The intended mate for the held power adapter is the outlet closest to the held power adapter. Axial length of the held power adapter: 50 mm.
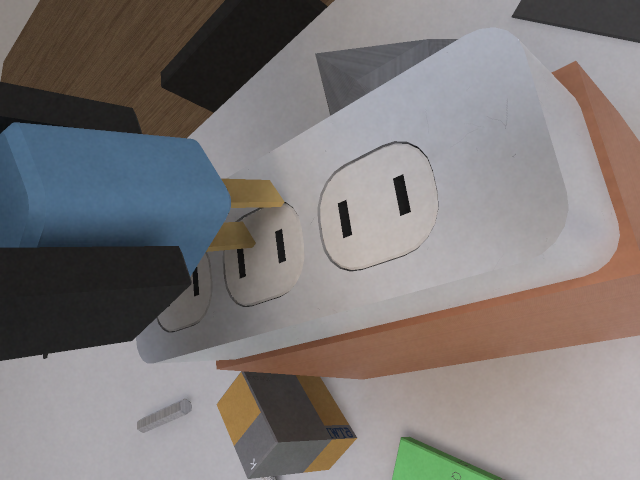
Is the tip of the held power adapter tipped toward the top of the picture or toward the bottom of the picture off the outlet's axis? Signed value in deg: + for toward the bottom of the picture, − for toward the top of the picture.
-11
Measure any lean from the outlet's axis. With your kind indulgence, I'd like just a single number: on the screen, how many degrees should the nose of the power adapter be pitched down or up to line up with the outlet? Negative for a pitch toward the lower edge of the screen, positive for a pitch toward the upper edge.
-11°
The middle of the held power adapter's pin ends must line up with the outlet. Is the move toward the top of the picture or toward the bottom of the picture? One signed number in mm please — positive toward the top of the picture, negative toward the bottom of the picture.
-8.5
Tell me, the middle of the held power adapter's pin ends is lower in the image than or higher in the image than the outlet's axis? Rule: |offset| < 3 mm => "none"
Higher
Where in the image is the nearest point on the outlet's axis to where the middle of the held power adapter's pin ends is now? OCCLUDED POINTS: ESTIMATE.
(255, 253)
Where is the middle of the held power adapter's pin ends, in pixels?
(262, 214)
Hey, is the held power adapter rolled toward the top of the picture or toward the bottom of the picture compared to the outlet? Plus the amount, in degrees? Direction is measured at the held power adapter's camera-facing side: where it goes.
Up, 24°
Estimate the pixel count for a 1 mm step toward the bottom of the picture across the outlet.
4.7
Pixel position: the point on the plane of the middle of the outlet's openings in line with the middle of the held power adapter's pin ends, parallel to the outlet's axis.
(267, 215)
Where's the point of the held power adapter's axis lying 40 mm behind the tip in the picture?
(68, 220)
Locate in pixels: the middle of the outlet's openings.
(260, 254)
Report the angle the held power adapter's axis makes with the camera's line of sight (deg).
49°
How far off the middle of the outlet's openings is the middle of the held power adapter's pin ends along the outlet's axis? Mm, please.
1.4 mm
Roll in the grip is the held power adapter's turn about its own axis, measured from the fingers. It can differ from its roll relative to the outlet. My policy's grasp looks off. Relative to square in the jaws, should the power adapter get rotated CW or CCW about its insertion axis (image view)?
CW
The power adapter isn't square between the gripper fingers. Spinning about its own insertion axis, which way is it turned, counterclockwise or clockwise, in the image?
counterclockwise
